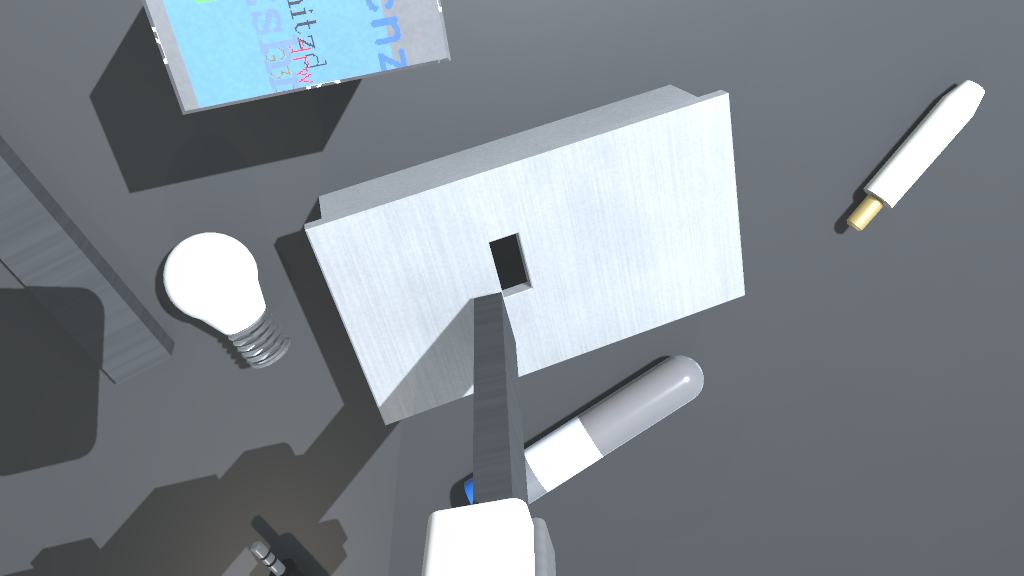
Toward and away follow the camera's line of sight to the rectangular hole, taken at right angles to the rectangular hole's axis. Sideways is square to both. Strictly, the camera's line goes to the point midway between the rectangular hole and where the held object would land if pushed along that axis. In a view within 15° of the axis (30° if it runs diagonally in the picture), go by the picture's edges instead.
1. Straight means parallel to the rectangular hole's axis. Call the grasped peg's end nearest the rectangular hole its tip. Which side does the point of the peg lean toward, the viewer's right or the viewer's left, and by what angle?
The viewer's right, 13°

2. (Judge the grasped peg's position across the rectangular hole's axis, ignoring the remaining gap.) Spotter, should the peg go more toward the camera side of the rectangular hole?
Yes

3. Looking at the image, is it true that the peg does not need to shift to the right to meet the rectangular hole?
No

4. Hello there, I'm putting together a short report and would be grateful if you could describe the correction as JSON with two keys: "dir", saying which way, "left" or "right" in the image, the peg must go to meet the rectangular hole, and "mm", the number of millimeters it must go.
{"dir": "right", "mm": 9.9}

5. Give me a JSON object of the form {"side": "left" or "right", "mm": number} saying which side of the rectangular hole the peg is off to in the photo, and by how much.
{"side": "left", "mm": 9.9}
